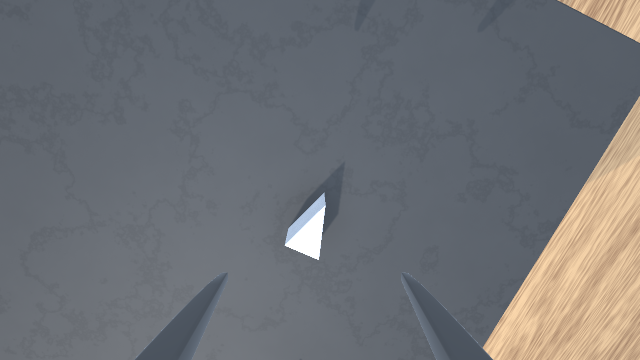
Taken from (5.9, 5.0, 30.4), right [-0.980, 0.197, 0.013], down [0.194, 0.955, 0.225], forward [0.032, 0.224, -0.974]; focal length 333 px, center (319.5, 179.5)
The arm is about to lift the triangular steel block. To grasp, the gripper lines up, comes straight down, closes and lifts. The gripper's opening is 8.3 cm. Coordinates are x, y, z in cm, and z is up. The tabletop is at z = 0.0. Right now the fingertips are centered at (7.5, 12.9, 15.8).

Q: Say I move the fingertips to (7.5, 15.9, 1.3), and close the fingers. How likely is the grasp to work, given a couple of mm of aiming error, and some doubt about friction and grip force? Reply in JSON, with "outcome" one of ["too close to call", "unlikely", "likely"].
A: {"outcome": "likely"}

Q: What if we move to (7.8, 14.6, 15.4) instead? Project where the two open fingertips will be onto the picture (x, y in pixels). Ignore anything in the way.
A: (233, 303) and (397, 303)

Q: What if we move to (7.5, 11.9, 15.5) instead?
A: (224, 254) and (396, 254)

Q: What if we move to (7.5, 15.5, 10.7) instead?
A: (259, 272) and (387, 272)
